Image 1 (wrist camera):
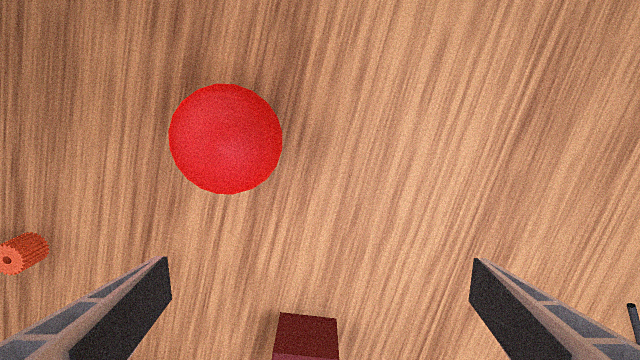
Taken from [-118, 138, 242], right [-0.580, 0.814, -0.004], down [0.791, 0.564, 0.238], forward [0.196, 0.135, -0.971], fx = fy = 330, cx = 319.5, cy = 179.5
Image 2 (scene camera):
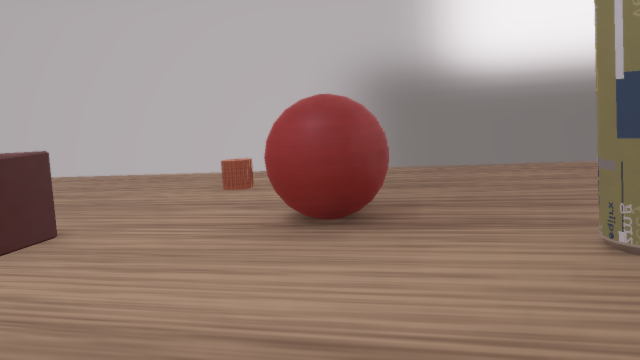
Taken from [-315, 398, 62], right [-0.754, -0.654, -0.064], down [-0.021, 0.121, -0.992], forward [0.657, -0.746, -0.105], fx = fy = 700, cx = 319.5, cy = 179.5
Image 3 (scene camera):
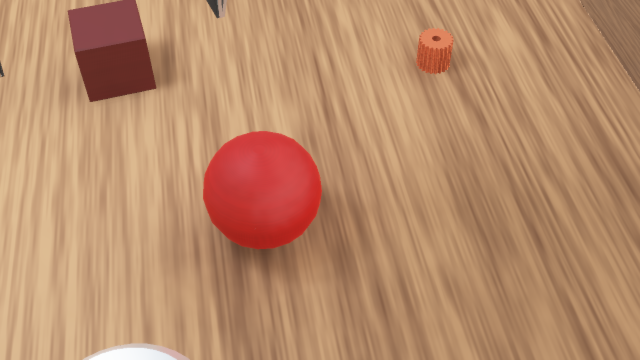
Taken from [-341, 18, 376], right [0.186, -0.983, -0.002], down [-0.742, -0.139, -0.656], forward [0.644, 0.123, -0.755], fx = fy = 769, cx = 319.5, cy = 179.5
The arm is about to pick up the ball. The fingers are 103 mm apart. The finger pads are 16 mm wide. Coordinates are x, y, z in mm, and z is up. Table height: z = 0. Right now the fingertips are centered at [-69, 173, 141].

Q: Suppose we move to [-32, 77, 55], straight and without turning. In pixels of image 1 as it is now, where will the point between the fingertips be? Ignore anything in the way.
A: [148, 159]

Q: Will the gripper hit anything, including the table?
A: Yes.

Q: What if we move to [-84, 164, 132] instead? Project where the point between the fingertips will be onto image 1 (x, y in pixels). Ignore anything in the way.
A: [323, 221]

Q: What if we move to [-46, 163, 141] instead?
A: [259, 310]

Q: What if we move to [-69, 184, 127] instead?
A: [344, 276]

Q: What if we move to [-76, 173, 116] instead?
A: [330, 233]
